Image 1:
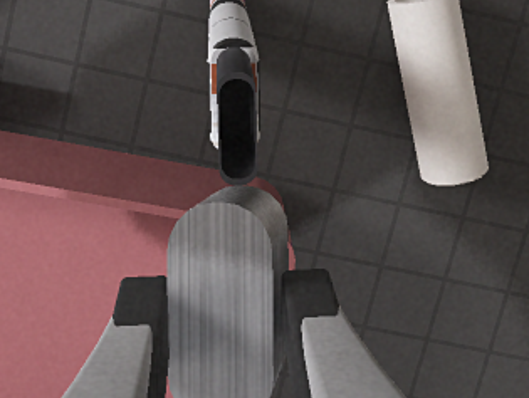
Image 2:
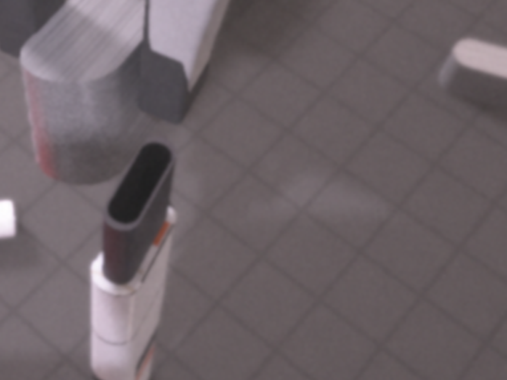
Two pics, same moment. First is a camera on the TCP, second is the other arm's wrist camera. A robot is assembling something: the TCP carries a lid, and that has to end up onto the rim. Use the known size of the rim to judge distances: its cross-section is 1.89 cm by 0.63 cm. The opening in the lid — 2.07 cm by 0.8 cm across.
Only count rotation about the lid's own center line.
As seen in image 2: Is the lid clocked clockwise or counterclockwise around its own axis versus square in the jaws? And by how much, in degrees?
Clockwise, 1°
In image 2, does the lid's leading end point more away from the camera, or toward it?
Away
